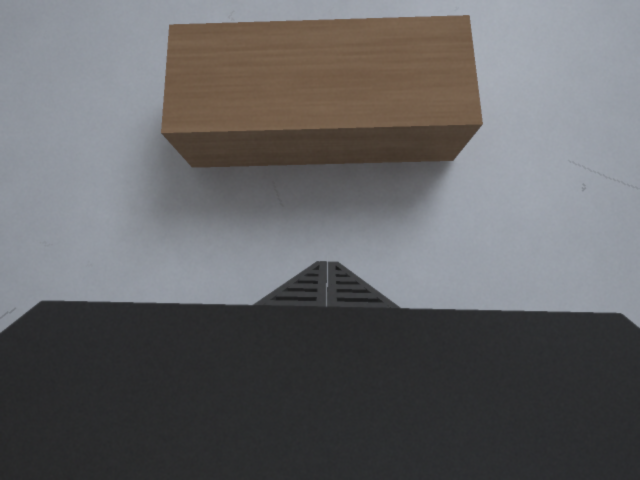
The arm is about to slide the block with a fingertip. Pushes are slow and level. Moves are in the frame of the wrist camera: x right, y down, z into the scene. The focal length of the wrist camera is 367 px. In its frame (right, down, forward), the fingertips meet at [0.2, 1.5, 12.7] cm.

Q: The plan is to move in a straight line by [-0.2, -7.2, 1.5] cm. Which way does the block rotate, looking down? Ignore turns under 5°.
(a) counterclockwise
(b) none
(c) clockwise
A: b

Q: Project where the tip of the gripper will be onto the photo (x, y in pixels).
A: [321, 92]

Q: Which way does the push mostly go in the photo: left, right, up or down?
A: up

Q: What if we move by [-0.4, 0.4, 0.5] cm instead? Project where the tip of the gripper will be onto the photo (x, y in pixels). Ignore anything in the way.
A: [315, 290]

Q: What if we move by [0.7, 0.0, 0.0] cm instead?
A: [348, 281]
